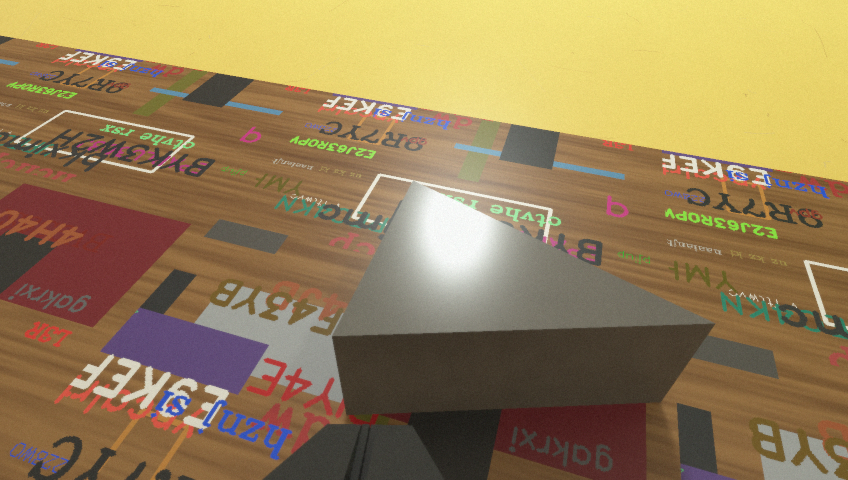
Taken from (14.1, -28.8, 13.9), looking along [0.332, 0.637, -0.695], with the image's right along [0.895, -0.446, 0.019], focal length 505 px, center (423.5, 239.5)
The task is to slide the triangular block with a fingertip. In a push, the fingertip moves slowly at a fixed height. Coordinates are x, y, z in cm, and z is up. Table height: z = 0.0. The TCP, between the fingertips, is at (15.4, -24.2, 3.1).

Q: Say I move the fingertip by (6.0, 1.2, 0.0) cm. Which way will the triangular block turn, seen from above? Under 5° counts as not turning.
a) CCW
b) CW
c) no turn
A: a
